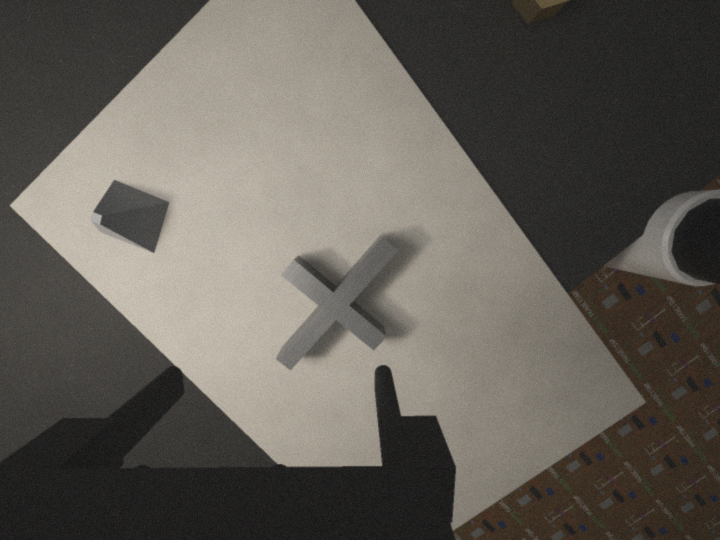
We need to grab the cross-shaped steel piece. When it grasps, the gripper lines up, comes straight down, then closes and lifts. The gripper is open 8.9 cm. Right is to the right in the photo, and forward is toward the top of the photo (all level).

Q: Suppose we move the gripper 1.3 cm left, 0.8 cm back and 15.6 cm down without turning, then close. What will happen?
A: A finger hits the cross-shaped steel piece on the way in.
